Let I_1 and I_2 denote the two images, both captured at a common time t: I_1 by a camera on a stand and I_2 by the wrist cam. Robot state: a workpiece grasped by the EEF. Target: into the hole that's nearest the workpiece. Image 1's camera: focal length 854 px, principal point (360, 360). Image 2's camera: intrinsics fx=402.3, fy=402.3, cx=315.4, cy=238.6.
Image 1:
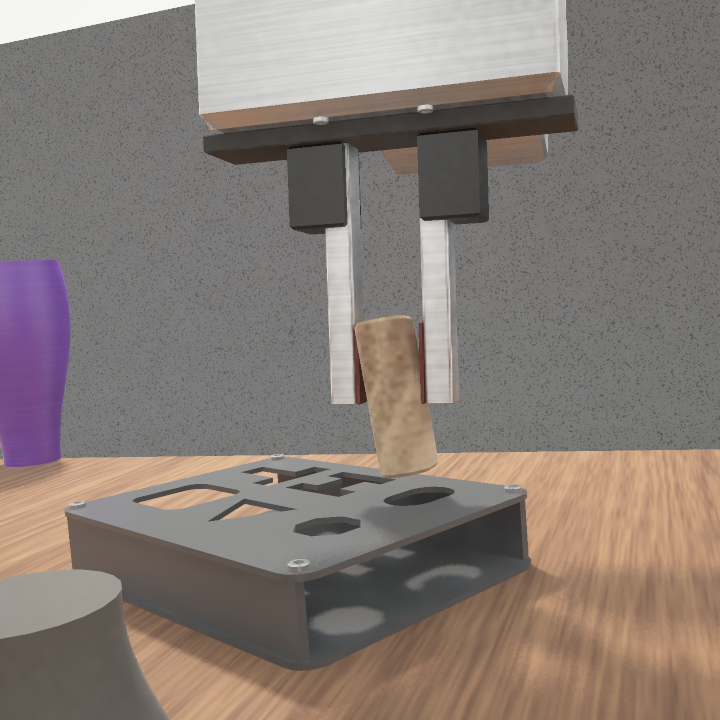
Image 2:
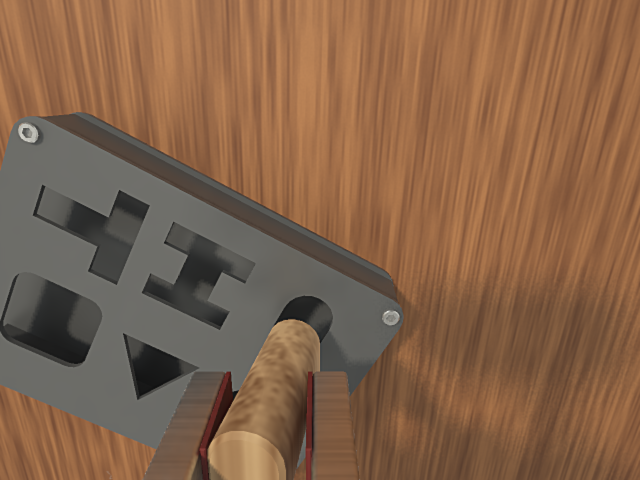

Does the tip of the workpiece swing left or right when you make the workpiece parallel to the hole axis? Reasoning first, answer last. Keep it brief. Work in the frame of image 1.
Tip at (410, 471)
50 mm back along its center line: (383, 322)
If it were straight, that would be at (399, 319)
The difference has a component of 15.9 px left
At about 3.06 px/mm, that's 15.9 / 3.06 = 5.2 mm
Its tail end leans asin(5.2 / 50) = 6° that way, so its tip points right
Answer: left
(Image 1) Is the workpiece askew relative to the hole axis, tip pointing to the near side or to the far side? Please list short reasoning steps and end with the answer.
If it were straight, the workpiece would be seen about 78° from end-on
It's seen about 84° from end-on
Its tail end leans 84 - 78 = 6° to the far side, so its tip points to the near side
Answer: near side
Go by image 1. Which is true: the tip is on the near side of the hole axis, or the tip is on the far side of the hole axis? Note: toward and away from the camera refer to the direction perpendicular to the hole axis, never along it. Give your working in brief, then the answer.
Image 1: tip at (410, 471), hole at (419, 495)
Image 2: tip at (294, 354), hole at (300, 328)
Let g be the gap along the axis, d the offset away from image 1's camera, and s the offset to the right in image 1
s ≈ -2.3 mm
In image 1 it looks 8.1 mm out along the axis: 0.97 g + 0.24 d = 8.1
In image 2 it looks 8.3 mm out along the axis: 0.54 g - 0.78 d - 0.3 s = 8.3
Solving: g = 9.2 mm, d = -3.4 mm
Answer: near side
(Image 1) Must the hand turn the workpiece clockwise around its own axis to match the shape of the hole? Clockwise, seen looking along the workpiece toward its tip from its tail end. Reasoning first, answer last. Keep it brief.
Across its tip, its midline runs from (389, 474) to (432, 468)
Matched to the hole, that would run from (394, 472) to (427, 470)
So it's rolled about 29° counterclockwise
Answer: yes
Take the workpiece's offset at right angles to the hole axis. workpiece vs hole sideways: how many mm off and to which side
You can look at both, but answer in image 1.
2.3 mm, left
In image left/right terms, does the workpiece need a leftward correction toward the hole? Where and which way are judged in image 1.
No
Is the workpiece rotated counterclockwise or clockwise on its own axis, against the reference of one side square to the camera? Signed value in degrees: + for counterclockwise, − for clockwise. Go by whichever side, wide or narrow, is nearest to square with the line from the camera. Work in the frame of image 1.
-16
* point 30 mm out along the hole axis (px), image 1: (412, 406)
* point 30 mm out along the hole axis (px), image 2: (293, 389)
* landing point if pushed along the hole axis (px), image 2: (296, 338)
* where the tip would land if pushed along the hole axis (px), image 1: (412, 498)
